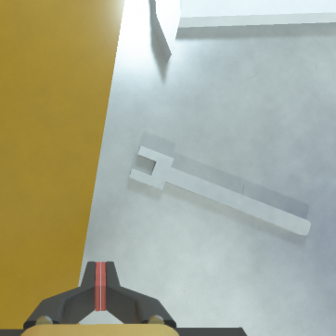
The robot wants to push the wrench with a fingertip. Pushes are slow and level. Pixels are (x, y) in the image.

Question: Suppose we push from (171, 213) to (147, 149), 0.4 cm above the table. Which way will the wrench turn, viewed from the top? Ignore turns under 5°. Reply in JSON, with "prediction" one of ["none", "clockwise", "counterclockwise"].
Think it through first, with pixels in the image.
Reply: In the image, it goes mostly up.
The center of mass is at (212, 191).
The push's line passes left of the center of mass.
Pushing up, left of the center of mass, turns it clockwise.
Answer: {"prediction": "clockwise"}
